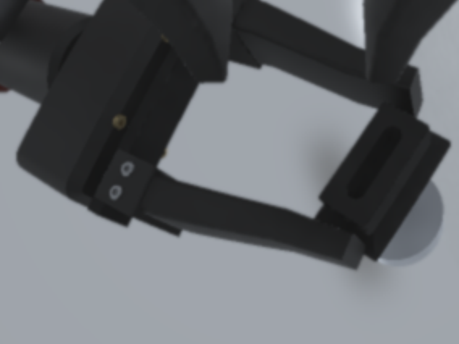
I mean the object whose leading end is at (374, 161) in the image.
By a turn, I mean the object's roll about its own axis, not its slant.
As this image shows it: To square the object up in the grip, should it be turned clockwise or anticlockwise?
anticlockwise
